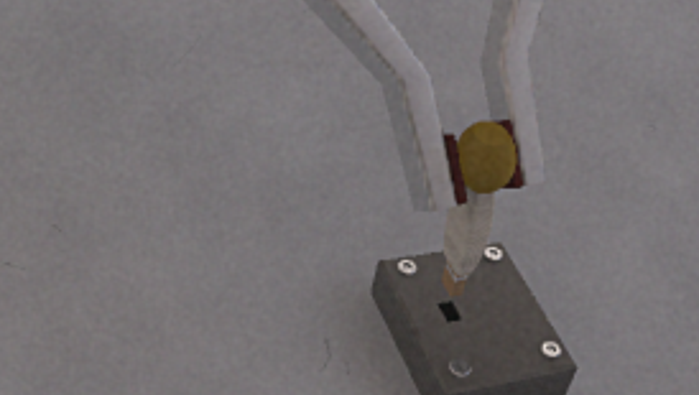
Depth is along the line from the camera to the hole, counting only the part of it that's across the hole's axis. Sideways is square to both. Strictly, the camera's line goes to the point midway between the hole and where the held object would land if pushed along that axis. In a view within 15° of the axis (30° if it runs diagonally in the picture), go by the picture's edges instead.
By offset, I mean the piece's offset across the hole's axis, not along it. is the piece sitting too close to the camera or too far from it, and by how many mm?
too close to the camera, 4.1 mm
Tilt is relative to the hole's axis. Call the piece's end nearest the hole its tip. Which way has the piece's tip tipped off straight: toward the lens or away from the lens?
Away from the lens, by 2°.
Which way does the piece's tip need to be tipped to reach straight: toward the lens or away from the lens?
Toward the lens, by 2°.
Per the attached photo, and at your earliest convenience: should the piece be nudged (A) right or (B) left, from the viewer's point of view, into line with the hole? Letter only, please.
A
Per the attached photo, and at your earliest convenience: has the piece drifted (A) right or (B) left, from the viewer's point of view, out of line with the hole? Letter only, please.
B
